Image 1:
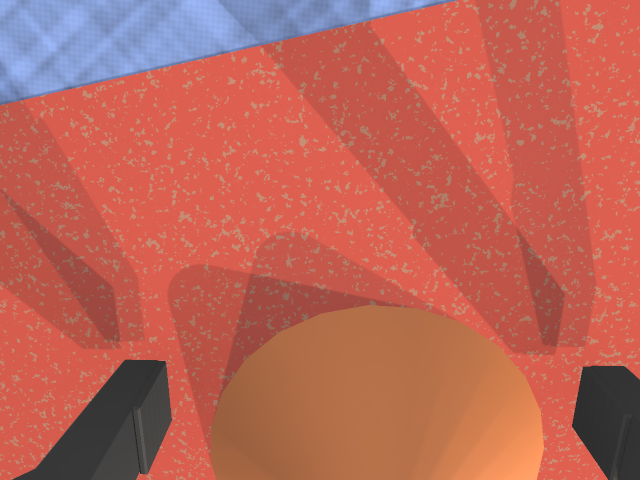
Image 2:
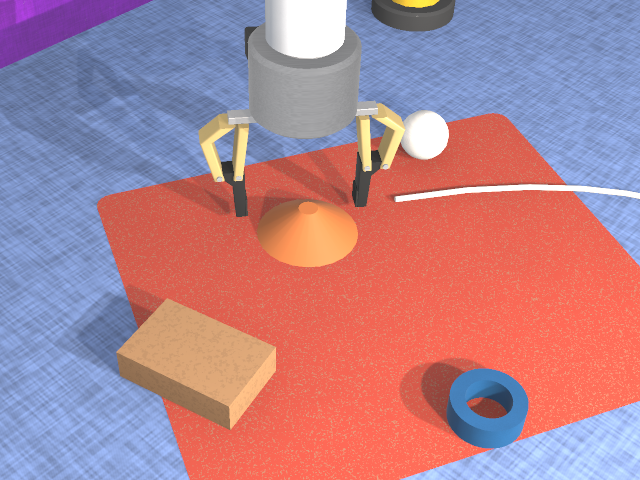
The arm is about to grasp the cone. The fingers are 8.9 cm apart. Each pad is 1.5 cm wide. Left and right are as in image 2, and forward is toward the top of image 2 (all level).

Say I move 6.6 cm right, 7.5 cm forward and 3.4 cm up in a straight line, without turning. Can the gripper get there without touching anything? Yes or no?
No
